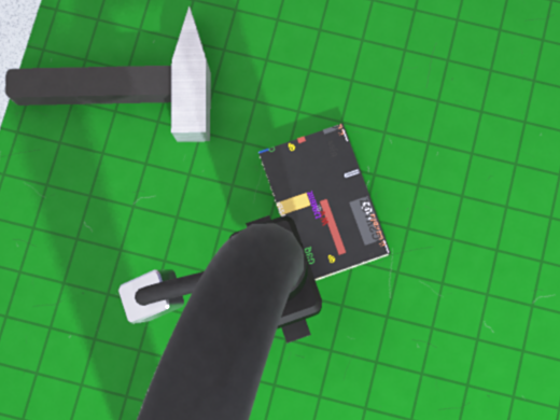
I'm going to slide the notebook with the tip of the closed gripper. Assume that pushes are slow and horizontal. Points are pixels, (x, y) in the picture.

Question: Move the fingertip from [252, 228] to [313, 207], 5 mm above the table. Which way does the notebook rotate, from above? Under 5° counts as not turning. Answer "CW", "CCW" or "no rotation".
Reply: no rotation
